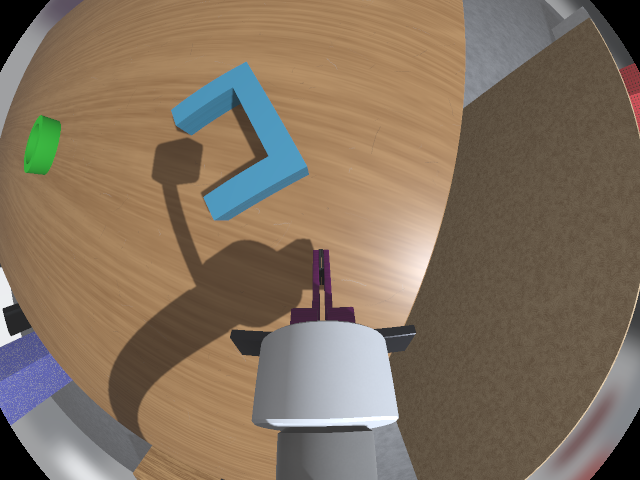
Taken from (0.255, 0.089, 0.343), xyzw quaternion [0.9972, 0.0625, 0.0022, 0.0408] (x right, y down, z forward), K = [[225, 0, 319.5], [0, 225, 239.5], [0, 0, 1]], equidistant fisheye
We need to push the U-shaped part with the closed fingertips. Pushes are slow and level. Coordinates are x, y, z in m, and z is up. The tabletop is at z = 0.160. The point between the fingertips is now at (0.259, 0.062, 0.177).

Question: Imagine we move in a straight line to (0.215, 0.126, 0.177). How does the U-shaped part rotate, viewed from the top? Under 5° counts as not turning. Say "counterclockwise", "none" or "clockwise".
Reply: none

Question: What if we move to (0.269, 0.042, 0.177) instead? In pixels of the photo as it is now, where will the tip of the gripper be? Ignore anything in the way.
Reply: (330, 284)

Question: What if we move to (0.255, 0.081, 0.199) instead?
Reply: (318, 232)
